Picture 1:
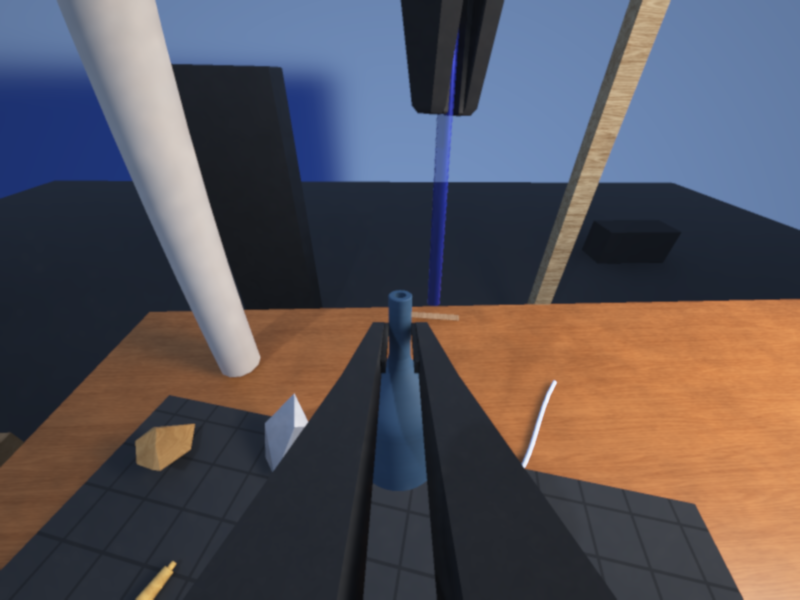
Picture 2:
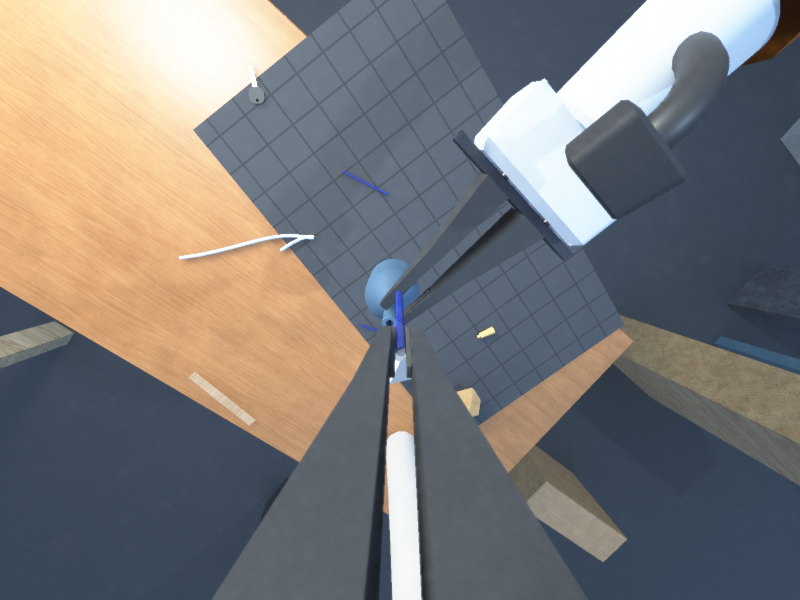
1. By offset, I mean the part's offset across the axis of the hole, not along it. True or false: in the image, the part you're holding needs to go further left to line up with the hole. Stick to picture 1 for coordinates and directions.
True

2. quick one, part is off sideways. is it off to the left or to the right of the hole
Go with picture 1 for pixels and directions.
to the right

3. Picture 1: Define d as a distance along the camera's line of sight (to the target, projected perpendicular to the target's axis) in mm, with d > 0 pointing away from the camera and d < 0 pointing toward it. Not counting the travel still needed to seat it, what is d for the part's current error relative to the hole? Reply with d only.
-21.0

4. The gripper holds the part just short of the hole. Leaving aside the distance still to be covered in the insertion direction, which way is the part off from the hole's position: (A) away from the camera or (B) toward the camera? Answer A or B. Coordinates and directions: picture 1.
B
